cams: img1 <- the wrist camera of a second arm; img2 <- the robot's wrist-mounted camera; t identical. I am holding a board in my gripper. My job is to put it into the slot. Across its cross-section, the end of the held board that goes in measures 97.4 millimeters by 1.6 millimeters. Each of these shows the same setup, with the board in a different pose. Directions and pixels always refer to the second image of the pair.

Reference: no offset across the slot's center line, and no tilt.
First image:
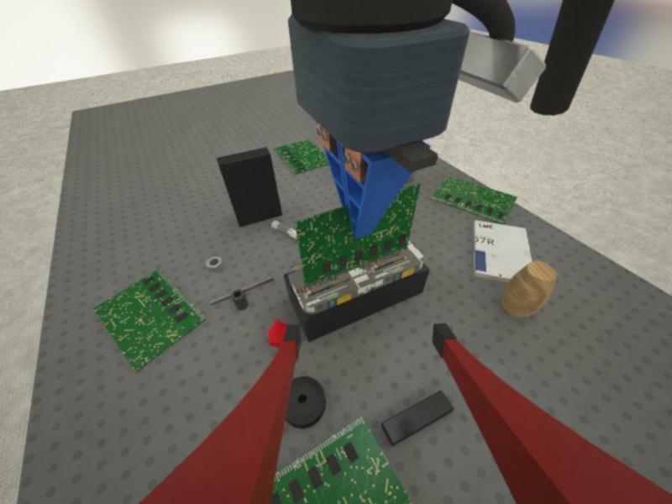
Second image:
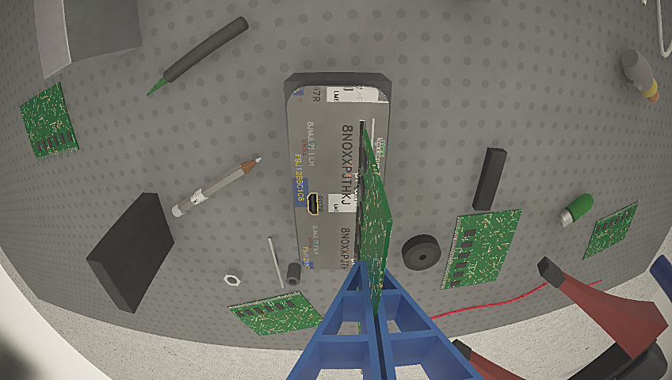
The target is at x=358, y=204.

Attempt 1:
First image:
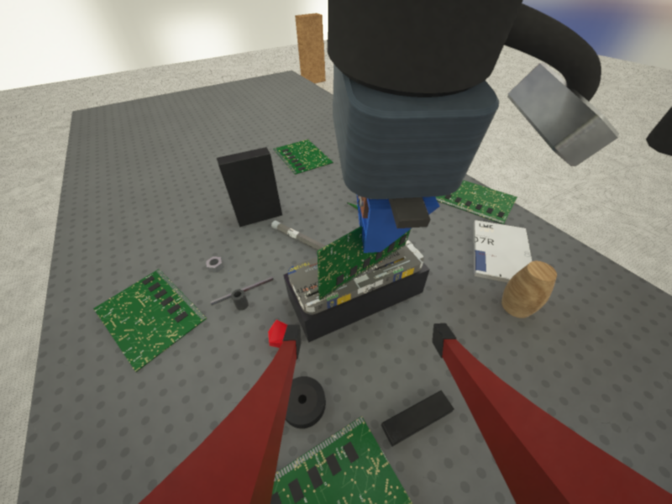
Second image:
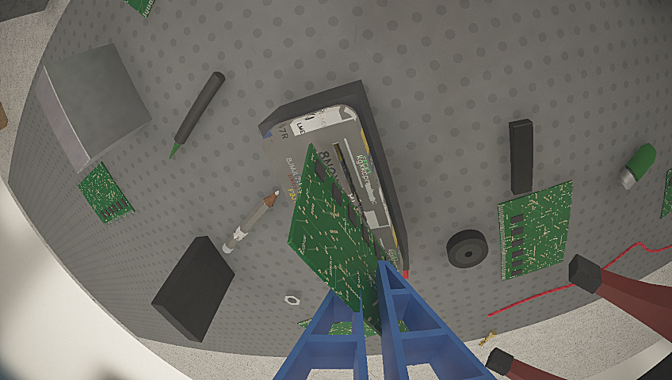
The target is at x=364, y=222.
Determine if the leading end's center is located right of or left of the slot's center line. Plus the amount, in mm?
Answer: left, 3 mm
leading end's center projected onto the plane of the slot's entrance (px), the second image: x=360, y=213
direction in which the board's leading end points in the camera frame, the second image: [0.00, -0.52, 0.86]

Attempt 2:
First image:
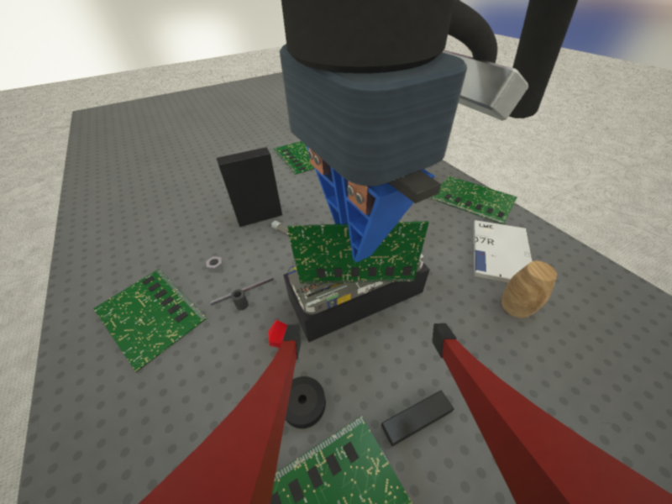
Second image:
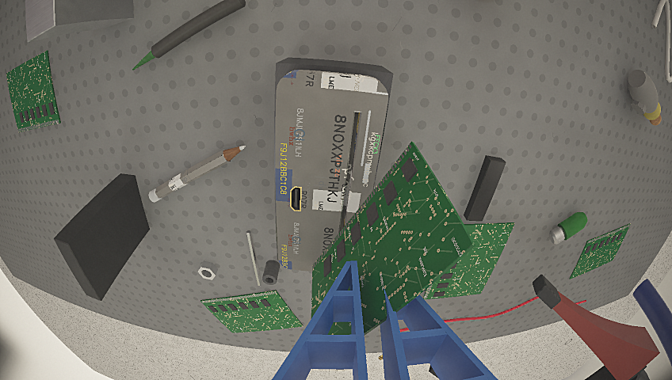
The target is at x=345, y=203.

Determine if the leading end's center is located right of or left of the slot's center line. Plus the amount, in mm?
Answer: right, 5 mm
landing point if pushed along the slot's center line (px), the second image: x=356, y=211
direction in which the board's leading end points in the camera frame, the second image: [-0.03, -0.56, 0.83]

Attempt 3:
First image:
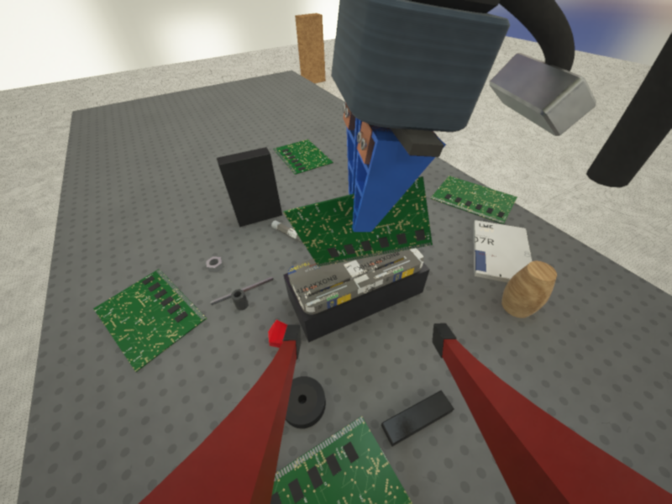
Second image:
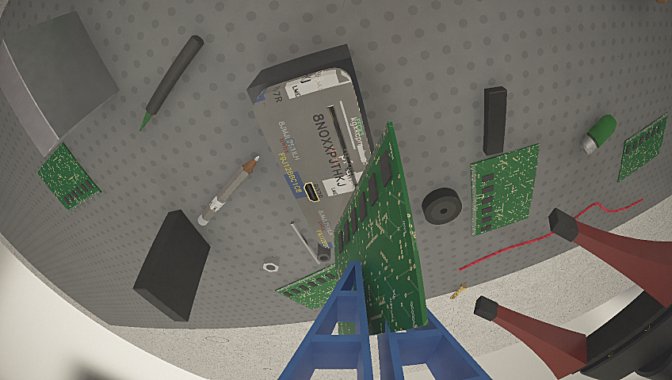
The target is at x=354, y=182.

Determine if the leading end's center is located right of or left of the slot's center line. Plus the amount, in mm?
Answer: 0 mm
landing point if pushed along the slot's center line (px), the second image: x=352, y=166
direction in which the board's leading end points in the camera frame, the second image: [-0.04, -0.85, 0.52]
